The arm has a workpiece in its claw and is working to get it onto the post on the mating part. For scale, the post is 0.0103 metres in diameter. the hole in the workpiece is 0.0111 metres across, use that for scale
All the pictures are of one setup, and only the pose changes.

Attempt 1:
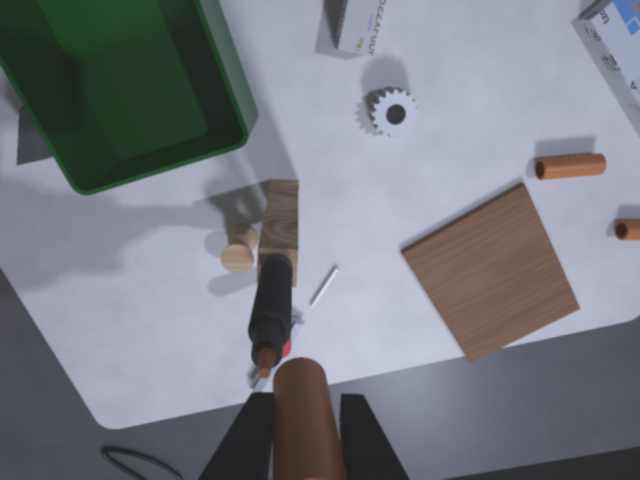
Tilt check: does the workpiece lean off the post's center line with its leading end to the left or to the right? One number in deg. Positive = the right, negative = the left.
-3
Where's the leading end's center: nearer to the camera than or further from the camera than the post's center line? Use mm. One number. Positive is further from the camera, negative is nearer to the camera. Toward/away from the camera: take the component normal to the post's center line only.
0
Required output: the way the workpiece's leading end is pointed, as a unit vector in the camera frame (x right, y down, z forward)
[-0.11, -0.25, 0.96]
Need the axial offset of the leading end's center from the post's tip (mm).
2 mm

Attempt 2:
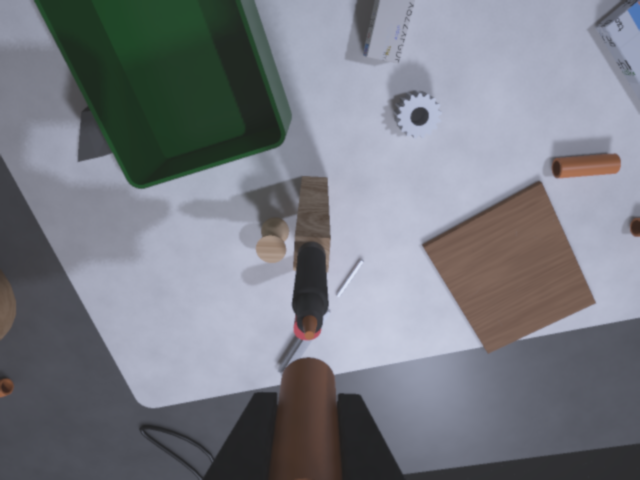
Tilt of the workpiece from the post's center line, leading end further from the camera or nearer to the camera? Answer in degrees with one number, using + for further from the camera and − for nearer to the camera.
0
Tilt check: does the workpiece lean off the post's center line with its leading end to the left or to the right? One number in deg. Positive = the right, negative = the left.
0
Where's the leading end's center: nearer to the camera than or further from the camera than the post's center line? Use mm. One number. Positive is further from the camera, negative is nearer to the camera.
0
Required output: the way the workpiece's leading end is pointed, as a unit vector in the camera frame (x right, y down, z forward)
[-0.02, -0.25, 0.97]
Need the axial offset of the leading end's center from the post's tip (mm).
25 mm

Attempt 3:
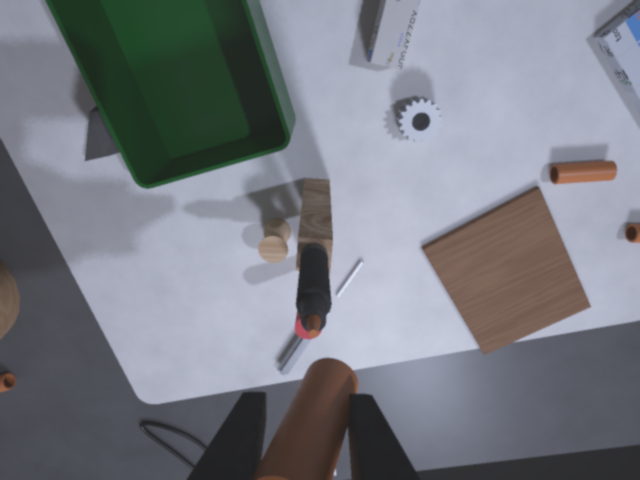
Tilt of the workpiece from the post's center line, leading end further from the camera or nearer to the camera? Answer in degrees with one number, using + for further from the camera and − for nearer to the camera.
0
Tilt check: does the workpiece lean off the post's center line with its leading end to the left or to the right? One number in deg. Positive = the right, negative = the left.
15
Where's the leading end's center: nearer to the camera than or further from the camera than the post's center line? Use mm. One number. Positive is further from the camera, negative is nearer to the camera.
-2
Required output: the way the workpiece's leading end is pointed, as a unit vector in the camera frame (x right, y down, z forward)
[0.24, -0.26, 0.94]
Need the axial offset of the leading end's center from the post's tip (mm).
31 mm
